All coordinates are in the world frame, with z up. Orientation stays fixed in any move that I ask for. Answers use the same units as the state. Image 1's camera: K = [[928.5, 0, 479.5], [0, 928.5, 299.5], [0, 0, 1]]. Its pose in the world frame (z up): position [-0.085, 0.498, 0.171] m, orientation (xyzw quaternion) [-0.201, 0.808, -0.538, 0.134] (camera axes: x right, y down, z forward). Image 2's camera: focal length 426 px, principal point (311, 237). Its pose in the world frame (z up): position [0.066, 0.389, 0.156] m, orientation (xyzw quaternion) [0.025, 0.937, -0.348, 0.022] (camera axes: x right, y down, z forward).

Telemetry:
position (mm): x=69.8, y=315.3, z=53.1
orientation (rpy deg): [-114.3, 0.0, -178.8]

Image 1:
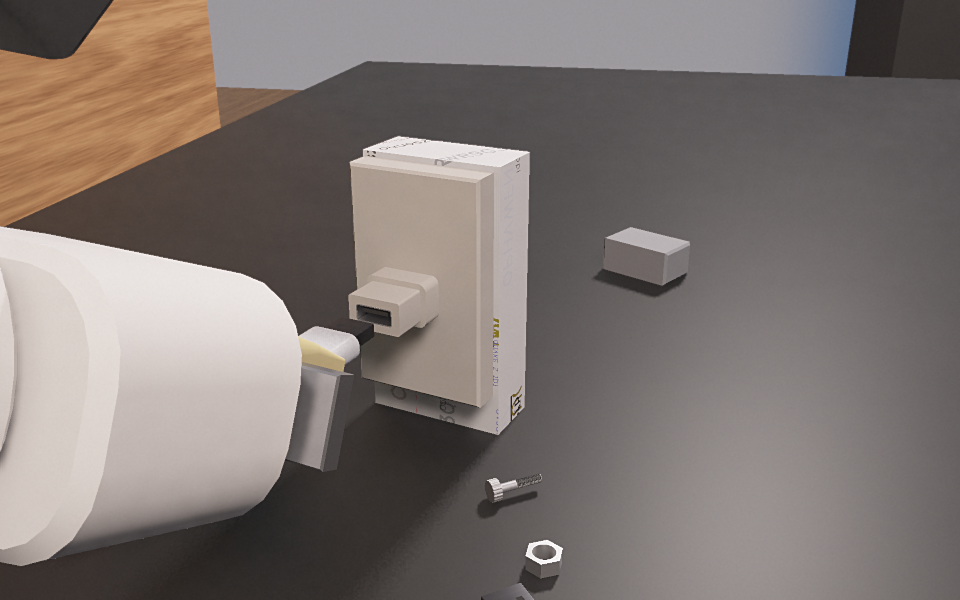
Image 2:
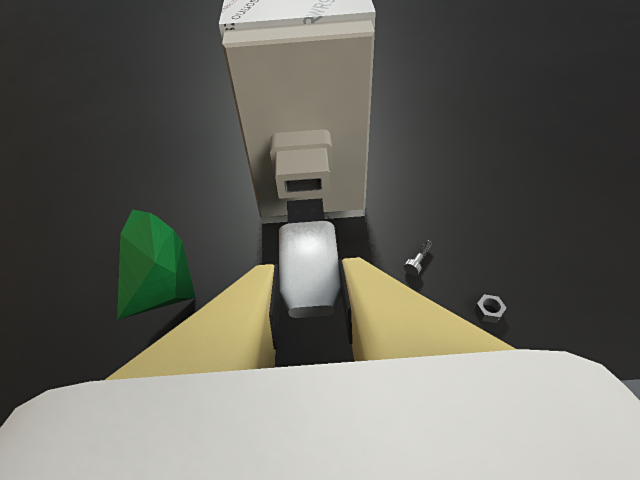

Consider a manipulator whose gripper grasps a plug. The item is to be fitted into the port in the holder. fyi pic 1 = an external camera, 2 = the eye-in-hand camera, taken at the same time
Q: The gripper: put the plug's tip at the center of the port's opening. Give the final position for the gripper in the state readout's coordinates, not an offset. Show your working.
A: Now at x=69.8, y=315.3, z=53.1
Move by x=0.4, y=-9.3, z=0.0
x: 69.8 + 0.4 = 70.2
y: 315.3 - 9.3 = 306.0
z: 53.1 + 0.0 = 53.1
Answer: x=70.2, y=306.0, z=53.1
